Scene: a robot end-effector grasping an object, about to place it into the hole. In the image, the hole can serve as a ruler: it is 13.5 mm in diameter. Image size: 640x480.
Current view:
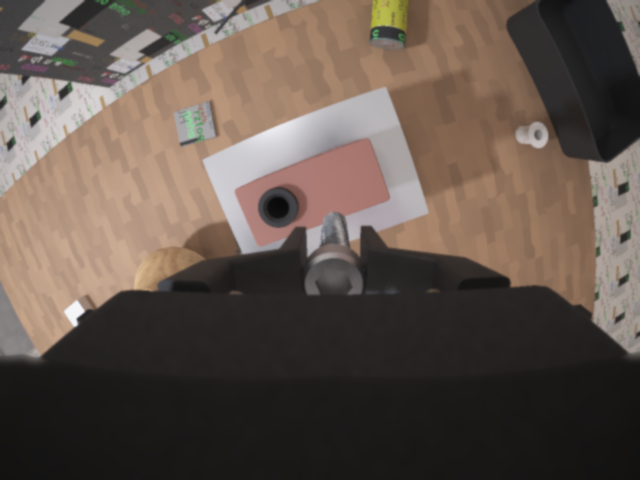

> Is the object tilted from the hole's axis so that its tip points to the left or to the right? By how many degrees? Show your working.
Tip at (334, 222)
50 mm back along its center line: (334, 257)
If it were straight, that would be at (335, 257)
The difference has a component of 1.5 px to the left
At about 2.89 px/mm, that's 1.5 / 2.89 = 0.5 mm
Its tail end leans asin(0.5 / 50) = 1° that way, so its tip points to the right
Answer: right, 1 degree

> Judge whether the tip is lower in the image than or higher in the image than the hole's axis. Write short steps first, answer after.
Tip at (334, 222), hole at (277, 208)
Gap along the axis ≈ 27.6 mm
Pushed straight in, it lands at (334, 211)
Its miss has a component of 2.9 px toward the bottom of the picture
Scale that way ≈ 1.69 px/mm
Offset = 2.9 / 1.69 = 1.7 mm
Answer: lower

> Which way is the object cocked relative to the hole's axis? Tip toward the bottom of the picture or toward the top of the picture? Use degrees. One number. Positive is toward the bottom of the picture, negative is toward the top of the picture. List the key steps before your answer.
Tip at (334, 222)
50 mm back along its center line: (334, 257)
If it were straight, that would be at (335, 257)
The difference has a component of 0.2 px toward the top of the picture
At about 2.72 px/mm, that's 0.2 / 2.72 = 0.1 mm
Its tail end leans asin(0.1 / 50) = 0° that way
Answer: 0

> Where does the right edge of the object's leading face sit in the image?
(346, 223)

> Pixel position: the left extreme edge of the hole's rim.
(266, 208)

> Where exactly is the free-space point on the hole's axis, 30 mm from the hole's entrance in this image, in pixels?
(267, 220)

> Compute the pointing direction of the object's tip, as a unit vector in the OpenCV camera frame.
[0.05, -0.28, 0.96]
